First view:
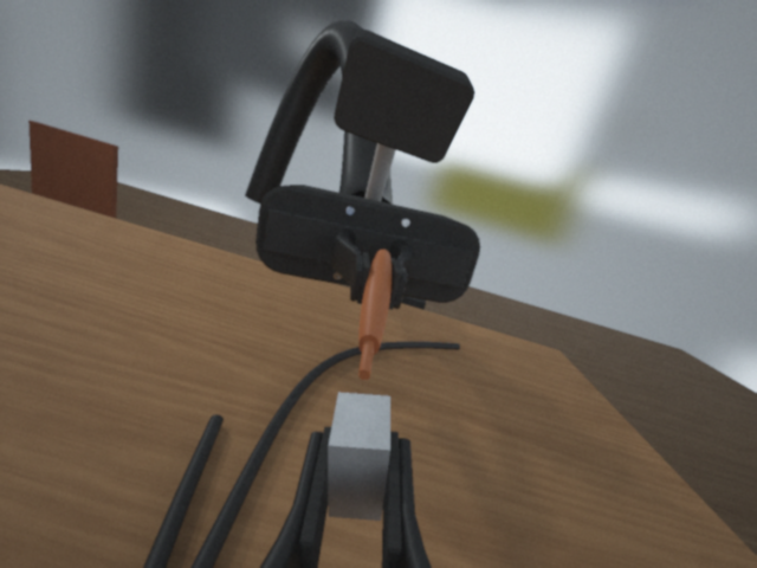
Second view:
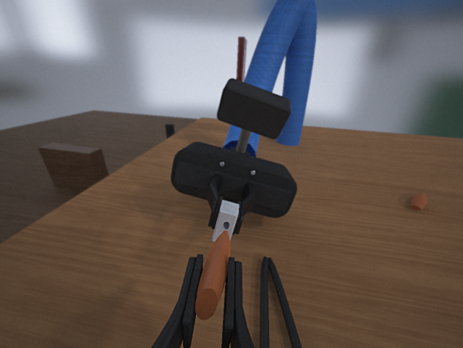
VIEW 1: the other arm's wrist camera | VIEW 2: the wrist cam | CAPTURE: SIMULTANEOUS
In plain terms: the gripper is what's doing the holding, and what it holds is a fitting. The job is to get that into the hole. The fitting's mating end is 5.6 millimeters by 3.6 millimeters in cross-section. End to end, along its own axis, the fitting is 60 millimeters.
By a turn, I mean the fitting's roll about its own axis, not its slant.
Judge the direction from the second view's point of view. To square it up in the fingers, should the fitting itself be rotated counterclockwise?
Yes
